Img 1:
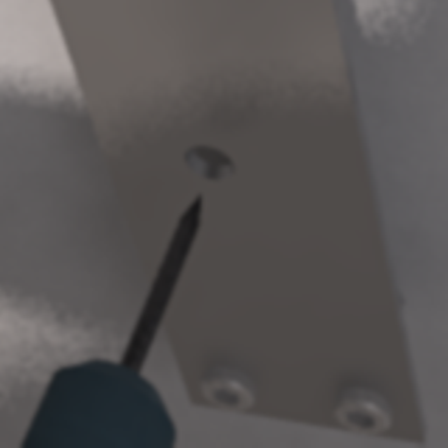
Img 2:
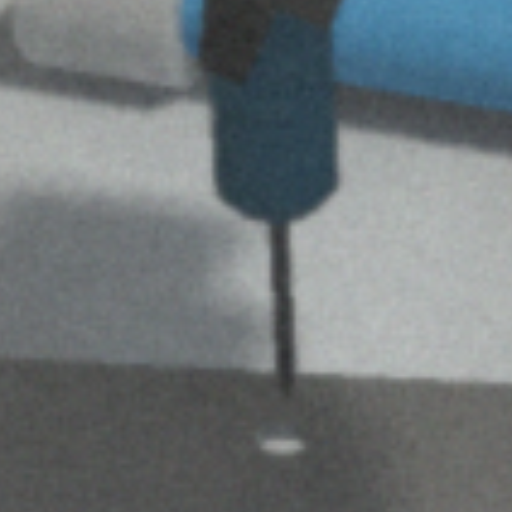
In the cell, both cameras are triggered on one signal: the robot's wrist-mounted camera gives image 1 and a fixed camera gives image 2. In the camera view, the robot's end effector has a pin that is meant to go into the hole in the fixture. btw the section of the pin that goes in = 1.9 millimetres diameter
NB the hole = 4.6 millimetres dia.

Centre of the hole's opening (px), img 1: [209, 163]
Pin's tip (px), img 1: [200, 196]
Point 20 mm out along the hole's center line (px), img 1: [151, 355]
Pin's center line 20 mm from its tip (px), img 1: [115, 401]
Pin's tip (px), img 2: [287, 400]
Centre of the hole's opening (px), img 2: [282, 437]
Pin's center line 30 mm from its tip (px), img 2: [271, 85]
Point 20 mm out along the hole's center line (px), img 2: [283, 244]
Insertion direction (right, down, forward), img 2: [-0.04, 0.89, 0.46]
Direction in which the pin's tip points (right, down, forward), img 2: [0.02, 0.94, 0.35]
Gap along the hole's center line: 0.004 m
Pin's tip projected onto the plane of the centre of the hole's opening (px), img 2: [287, 439]
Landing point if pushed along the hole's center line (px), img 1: [211, 159]
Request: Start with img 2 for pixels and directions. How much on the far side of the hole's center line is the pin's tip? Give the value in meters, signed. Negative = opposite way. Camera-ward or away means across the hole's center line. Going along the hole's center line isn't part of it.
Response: 0.000
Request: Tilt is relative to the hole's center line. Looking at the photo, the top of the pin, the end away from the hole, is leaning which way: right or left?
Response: left
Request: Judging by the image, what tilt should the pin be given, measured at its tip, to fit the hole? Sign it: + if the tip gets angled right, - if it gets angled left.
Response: -3°
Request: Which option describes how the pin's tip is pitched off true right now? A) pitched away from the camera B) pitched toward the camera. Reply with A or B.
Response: B
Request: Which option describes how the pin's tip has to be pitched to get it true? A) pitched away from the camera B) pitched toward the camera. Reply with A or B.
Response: A
